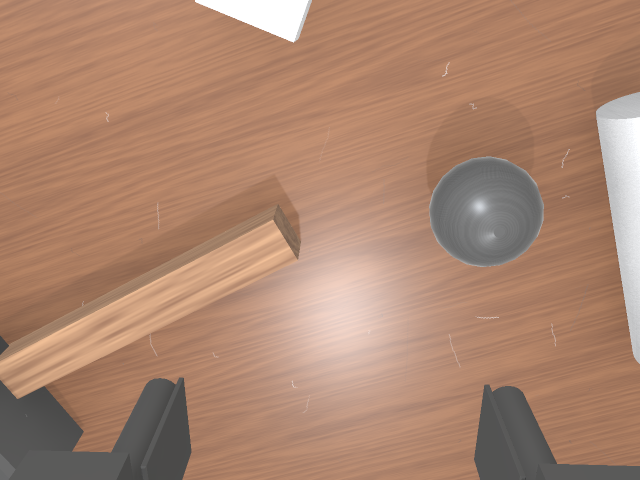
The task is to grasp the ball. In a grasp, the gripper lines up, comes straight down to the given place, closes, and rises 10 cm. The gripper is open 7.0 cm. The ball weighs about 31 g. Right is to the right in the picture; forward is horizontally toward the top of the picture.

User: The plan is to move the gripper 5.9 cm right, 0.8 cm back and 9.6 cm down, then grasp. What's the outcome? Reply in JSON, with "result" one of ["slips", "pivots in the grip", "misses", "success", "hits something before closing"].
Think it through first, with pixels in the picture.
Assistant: Open fingertips: (395, 274) and (571, 278)
Their height above the table: 4.6 cm
Way in: clear.
Between the pads: nothing. They close 0.1 cm short of it.
Answer: {"result": "misses"}

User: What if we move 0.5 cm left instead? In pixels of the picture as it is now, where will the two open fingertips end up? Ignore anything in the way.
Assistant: (168, 415) and (458, 422)

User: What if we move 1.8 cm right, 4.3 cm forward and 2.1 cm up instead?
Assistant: (235, 301) and (635, 308)
